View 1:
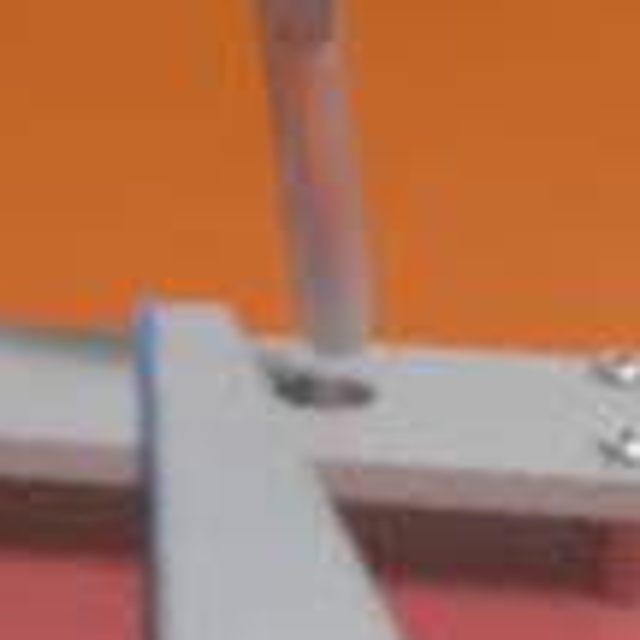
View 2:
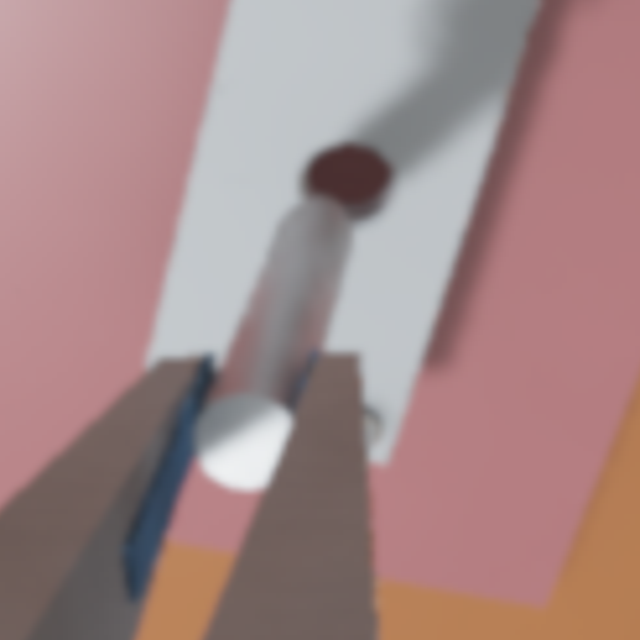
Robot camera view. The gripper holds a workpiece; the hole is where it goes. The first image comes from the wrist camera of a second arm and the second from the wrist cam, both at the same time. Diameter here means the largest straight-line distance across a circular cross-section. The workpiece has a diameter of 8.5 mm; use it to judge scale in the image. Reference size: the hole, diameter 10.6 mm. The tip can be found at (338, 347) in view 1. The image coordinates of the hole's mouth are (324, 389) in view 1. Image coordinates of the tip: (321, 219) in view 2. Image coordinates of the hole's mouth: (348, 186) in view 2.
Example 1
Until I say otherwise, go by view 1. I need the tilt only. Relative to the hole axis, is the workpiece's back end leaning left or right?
left
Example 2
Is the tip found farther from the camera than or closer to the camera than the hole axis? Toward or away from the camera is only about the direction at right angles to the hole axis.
closer
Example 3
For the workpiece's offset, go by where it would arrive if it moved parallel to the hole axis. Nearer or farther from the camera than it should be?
nearer
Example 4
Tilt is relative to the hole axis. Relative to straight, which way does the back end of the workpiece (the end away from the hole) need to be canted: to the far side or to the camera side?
Far side
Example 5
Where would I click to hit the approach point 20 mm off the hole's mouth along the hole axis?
(329, 216)
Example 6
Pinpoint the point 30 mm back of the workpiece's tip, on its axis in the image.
(307, 94)
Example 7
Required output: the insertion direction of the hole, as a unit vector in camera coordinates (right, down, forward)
[0.00, 0.97, 0.25]
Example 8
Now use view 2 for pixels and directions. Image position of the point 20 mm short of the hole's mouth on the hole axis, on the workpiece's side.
(345, 281)
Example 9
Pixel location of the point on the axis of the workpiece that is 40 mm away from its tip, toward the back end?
(264, 386)
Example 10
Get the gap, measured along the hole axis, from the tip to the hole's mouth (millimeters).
6.1 mm
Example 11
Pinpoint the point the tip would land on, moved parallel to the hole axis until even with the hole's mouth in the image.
(322, 192)
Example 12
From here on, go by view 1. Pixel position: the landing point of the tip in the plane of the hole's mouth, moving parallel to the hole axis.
(337, 399)
